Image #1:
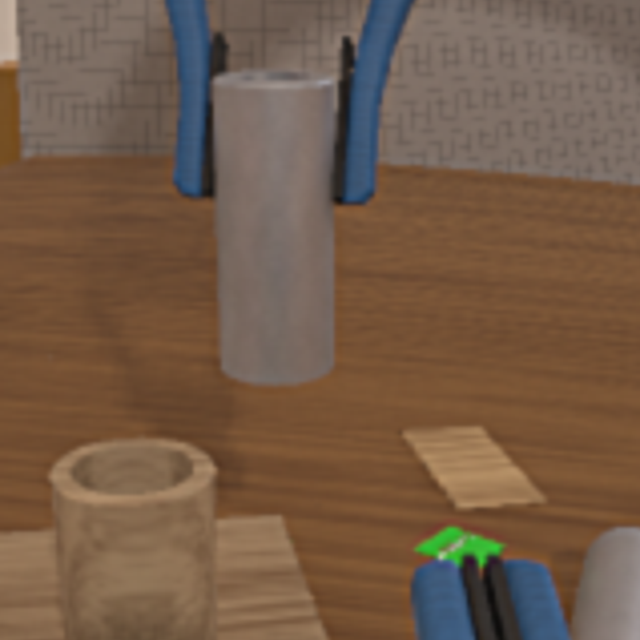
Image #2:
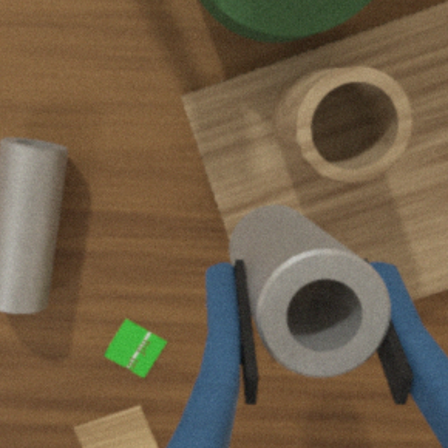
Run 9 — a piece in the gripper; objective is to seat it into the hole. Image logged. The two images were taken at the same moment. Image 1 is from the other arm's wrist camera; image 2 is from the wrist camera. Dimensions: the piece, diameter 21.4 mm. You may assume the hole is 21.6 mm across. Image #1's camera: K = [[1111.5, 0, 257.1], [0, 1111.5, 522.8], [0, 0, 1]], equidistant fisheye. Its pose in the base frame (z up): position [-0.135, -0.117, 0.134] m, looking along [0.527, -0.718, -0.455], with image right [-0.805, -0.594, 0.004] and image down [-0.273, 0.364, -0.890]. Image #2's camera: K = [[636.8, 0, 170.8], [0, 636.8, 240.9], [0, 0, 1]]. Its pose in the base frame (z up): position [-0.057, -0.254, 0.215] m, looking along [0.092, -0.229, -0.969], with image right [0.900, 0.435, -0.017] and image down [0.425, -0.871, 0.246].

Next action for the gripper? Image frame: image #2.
Tilt the piece's back end 4° toward the bottom of the picture, pivoting on its tip. Shift the piece 20.4 mm to the right and 28.4 mm toward the top of the picture. Then push it straight in.
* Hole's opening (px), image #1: [132, 468]
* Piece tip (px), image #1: [276, 363]
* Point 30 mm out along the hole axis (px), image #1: [125, 301]
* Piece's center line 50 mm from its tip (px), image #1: [273, 99]
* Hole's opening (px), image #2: [354, 126]
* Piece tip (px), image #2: [273, 248]
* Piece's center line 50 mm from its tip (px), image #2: [318, 308]
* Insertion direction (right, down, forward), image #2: [0.02, -0.25, 0.97]
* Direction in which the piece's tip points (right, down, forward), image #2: [0.01, -0.19, 0.98]
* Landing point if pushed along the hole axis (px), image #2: [267, 237]
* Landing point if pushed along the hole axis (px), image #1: [276, 417]

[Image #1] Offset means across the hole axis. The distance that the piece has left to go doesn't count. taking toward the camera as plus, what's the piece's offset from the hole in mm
-22.9 mm

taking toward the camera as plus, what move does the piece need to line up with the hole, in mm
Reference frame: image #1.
+22.9 mm

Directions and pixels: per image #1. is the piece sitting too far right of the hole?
yes
